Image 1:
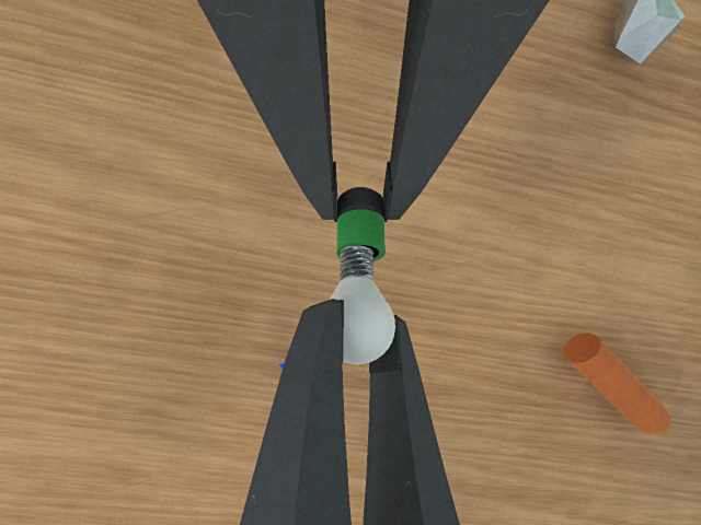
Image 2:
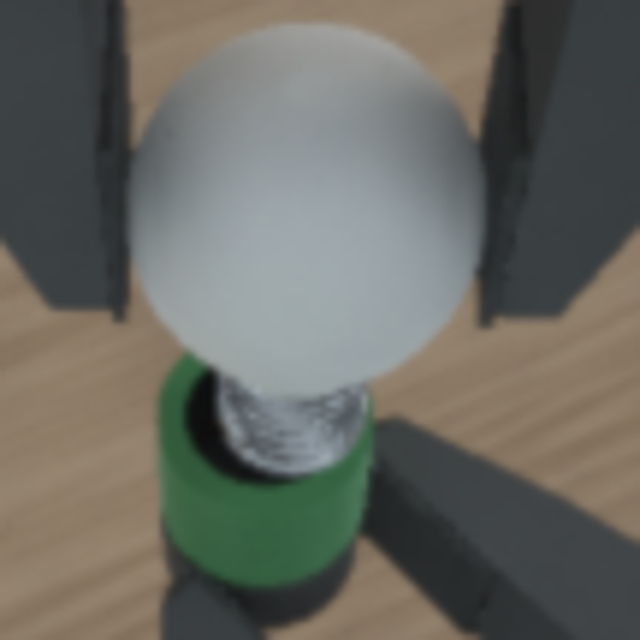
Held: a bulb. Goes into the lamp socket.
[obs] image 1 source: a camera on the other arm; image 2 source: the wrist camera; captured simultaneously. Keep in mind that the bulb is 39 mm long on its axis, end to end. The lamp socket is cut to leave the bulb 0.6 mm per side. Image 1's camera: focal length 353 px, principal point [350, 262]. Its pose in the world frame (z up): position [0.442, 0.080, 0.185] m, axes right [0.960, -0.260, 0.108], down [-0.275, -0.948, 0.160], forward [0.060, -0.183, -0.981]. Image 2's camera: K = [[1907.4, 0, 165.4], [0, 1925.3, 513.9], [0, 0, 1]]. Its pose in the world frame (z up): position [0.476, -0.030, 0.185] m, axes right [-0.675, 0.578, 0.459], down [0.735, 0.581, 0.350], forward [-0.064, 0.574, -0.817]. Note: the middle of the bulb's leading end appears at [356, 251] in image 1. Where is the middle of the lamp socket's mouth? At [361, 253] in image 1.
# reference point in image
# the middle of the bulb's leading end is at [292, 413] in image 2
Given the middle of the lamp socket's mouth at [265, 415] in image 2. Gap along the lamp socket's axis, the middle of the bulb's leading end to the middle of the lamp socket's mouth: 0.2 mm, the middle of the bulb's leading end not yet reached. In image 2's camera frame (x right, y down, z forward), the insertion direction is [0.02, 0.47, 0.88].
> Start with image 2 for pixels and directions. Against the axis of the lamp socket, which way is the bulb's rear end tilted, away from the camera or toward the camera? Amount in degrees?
0°
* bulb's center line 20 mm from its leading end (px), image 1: [357, 305]
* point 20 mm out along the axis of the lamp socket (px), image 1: [361, 306]
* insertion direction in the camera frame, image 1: [0.00, -0.91, 0.41]
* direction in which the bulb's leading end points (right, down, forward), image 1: [0.00, -0.92, 0.40]
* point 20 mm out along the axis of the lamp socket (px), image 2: [271, 269]
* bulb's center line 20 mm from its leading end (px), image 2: [301, 267]
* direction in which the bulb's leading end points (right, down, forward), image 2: [0.03, 0.47, 0.88]
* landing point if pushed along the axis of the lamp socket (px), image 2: [292, 414]
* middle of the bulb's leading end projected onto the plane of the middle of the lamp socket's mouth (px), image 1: [356, 251]

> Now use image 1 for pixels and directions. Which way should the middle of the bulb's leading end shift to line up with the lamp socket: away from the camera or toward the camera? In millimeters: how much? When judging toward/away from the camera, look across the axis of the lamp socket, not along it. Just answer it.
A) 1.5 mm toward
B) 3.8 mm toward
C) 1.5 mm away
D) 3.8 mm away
C

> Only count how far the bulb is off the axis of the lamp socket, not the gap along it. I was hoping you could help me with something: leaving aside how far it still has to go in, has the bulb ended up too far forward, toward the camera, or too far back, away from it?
forward
